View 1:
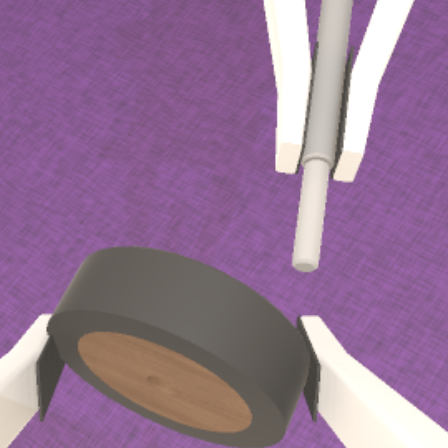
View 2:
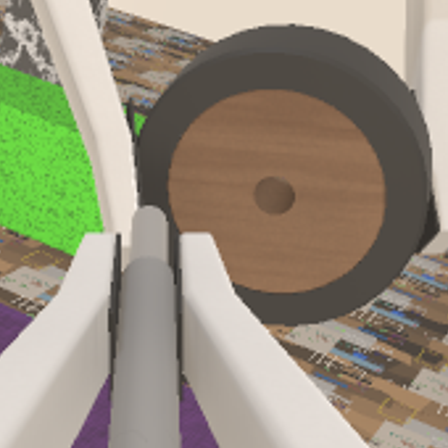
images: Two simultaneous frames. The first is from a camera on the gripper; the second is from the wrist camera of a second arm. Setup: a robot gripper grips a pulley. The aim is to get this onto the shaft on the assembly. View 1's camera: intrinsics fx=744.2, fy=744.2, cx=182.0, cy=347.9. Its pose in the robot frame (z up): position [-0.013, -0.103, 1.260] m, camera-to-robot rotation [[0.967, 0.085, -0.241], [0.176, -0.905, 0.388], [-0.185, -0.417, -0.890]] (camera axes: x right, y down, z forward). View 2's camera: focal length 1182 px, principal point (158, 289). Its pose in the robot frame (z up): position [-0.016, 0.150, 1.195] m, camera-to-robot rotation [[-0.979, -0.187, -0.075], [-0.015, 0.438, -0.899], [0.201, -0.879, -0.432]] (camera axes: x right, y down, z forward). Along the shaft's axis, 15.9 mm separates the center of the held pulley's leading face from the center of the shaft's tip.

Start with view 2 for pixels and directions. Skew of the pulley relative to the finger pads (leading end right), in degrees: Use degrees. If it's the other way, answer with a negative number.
-23
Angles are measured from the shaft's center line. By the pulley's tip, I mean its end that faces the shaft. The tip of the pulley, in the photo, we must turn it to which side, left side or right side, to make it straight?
right
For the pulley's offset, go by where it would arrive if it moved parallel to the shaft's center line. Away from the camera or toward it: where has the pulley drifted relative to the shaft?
Away from it
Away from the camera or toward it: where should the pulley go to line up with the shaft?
Toward it
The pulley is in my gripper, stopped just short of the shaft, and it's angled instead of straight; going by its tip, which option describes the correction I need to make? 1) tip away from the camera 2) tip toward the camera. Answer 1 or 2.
2
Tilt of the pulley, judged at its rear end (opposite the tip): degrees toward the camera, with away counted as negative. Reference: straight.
3°
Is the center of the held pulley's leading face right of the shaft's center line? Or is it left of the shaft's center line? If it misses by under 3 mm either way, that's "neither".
right
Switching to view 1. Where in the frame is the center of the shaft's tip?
(304, 267)
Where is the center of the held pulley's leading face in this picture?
(193, 323)
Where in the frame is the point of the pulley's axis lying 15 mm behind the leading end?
(163, 385)
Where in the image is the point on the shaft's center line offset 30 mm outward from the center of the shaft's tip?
(288, 404)
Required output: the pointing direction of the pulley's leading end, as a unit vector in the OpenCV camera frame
[0.40, -0.83, 0.38]
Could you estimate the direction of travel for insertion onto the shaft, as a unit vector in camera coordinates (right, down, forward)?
[0.16, -0.93, 0.32]
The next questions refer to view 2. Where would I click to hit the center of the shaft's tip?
(149, 221)
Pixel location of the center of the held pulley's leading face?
(274, 195)
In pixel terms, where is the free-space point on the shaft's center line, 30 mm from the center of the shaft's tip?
(150, 168)
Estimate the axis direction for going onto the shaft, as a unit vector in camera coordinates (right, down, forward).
[0.00, 0.37, -0.93]
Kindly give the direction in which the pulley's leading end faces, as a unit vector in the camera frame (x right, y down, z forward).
[-0.25, 0.44, -0.86]
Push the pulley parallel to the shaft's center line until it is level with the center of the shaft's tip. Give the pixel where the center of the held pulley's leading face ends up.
(283, 225)
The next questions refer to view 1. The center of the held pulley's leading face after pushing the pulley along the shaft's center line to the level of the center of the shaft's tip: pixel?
(204, 254)
